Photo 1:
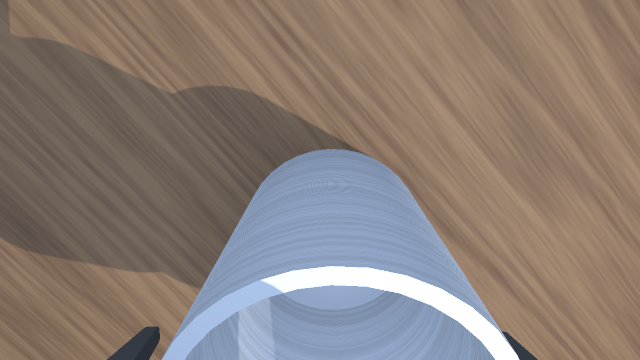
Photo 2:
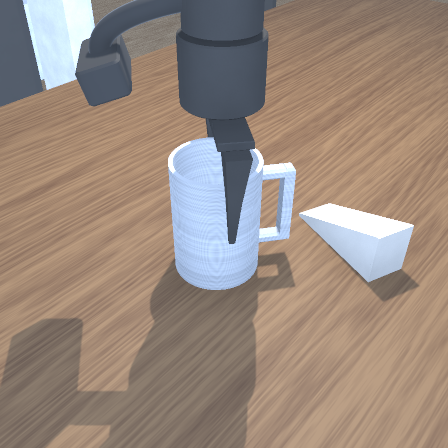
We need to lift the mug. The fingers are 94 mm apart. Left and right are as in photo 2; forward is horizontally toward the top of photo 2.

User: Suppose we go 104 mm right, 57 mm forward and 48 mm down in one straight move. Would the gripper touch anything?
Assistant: Yes.
